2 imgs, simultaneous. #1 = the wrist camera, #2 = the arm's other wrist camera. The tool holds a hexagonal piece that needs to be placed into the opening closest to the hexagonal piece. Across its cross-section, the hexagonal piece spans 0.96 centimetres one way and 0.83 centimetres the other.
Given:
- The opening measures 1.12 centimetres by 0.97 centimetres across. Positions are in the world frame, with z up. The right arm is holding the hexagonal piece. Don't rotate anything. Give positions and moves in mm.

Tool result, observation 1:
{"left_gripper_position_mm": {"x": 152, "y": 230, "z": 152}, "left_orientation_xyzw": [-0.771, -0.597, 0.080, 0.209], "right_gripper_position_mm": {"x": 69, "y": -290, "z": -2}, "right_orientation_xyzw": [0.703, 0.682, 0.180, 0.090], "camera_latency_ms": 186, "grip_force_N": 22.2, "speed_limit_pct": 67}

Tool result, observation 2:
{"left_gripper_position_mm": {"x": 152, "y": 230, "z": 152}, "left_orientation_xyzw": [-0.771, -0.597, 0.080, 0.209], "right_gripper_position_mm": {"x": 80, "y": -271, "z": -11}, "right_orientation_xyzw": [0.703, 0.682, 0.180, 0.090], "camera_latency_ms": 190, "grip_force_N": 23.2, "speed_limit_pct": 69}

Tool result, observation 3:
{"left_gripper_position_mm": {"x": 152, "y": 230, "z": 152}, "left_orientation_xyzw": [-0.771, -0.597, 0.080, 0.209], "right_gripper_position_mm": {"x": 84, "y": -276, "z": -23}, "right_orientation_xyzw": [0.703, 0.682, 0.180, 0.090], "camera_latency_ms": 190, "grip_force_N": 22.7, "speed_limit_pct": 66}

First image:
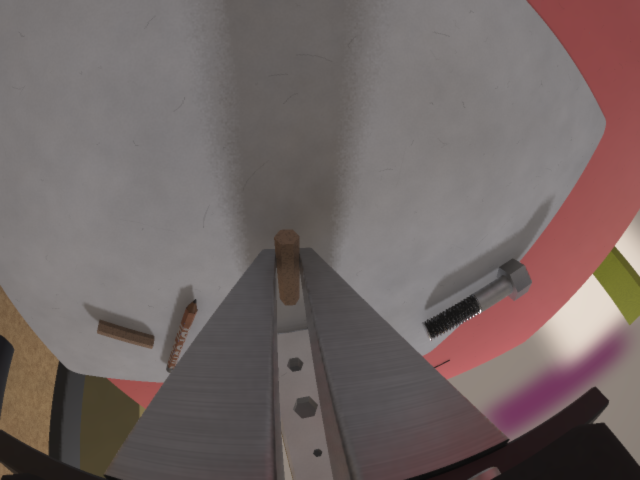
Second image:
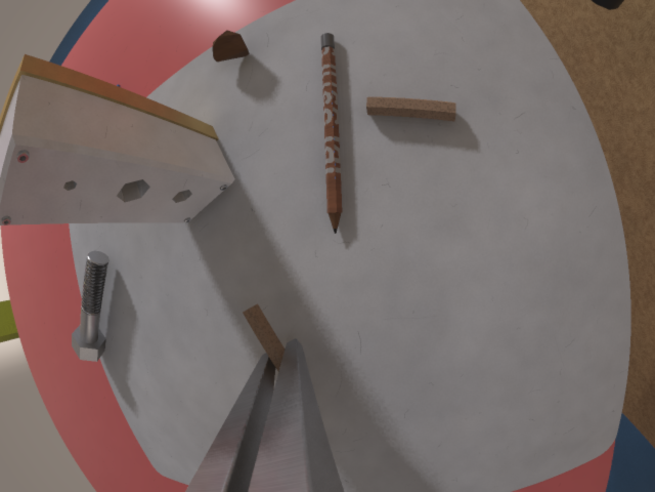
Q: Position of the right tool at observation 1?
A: {"x": 69, "y": -290, "z": -2}

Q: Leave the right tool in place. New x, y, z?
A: {"x": 84, "y": -276, "z": -23}
